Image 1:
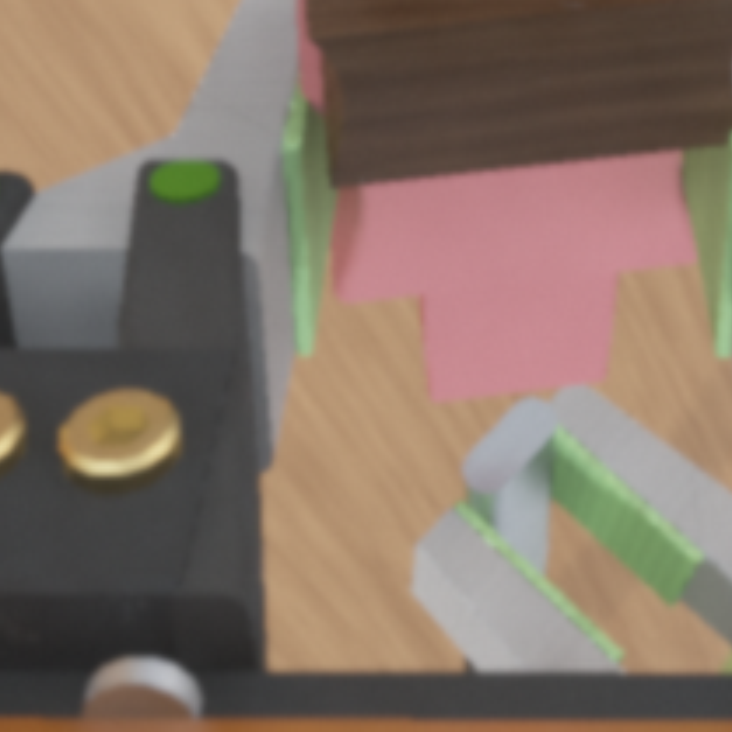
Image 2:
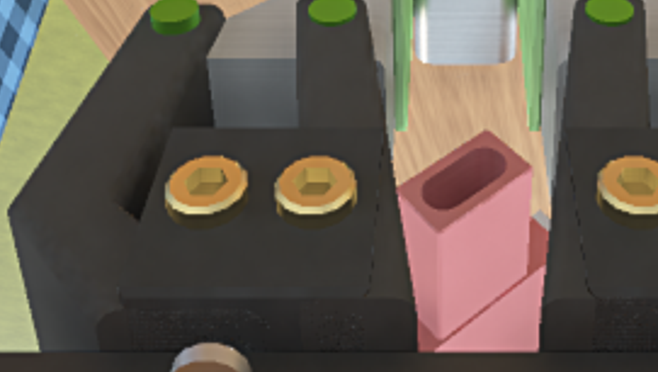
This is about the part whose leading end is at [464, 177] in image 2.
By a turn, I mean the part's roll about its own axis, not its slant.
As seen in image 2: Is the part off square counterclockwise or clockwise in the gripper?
Clockwise

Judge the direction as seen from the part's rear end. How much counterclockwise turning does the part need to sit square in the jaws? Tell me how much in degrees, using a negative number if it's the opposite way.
-8

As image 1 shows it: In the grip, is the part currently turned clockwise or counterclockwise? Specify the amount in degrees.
Counterclockwise, 8°
